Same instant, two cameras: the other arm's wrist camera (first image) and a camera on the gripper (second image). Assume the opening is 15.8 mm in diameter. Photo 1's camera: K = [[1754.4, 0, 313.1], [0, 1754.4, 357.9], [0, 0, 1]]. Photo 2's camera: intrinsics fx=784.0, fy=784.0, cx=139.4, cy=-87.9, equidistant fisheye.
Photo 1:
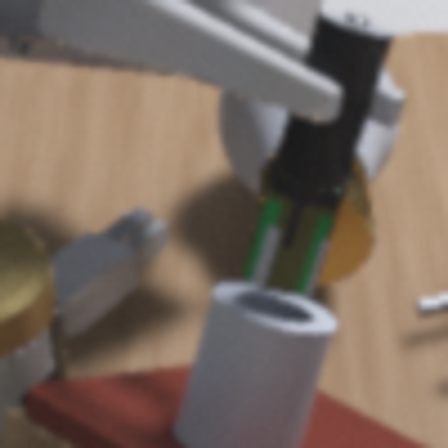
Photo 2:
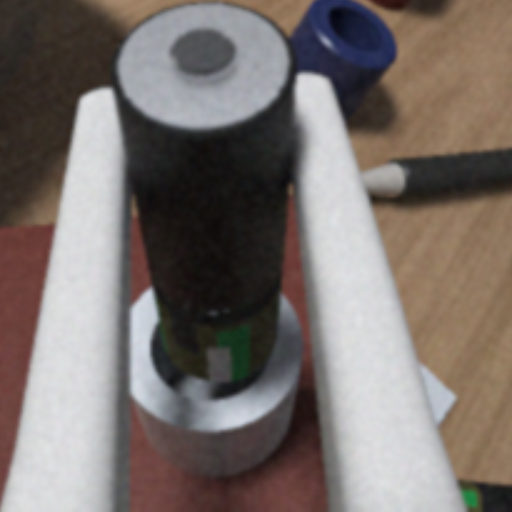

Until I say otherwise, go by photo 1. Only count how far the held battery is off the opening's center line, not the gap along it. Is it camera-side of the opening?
Yes.
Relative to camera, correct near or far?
Far
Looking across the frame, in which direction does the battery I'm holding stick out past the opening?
To the left.
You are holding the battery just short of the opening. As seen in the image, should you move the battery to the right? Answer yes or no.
Yes
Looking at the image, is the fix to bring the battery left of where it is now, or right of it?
The fix is to bring it right.
